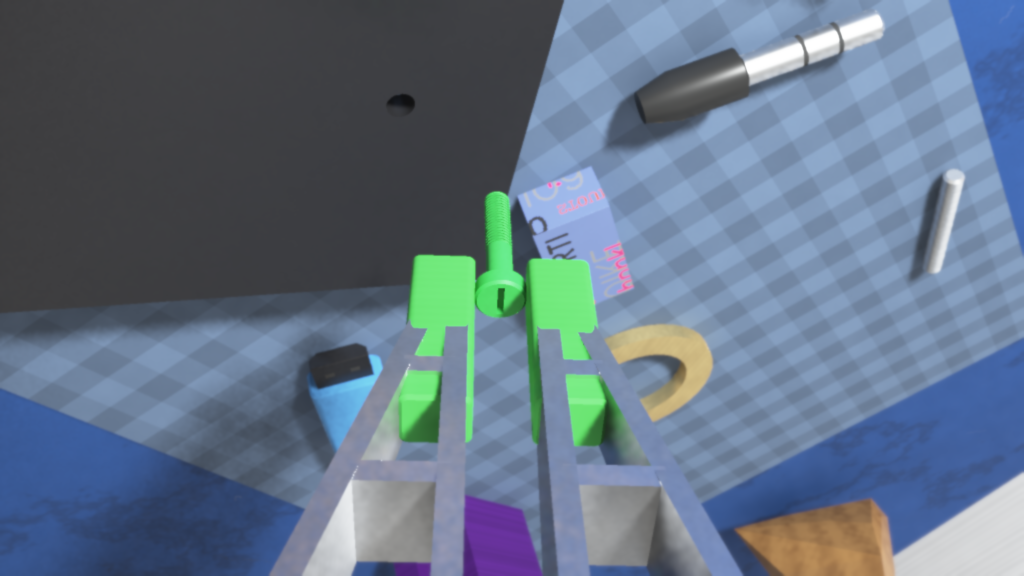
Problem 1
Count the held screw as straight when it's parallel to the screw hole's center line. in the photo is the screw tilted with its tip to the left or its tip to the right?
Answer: right
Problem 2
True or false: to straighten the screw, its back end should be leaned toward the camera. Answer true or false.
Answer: false
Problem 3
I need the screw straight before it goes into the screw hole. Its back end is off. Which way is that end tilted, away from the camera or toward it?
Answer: Toward the camera.
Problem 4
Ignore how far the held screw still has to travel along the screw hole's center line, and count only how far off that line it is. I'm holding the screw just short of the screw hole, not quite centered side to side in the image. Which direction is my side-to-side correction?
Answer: Leftward.
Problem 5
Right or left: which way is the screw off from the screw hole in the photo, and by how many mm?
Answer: Right, 10 mm
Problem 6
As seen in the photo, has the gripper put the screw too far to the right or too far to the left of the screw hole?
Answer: It has put it too far to the right.
